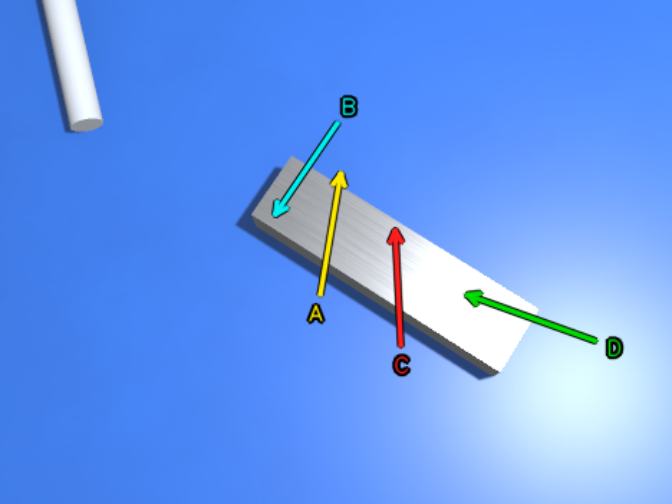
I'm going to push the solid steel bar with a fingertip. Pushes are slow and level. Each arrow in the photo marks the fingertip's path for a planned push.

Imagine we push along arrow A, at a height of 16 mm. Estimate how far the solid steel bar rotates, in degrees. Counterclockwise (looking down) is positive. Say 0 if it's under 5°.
-34
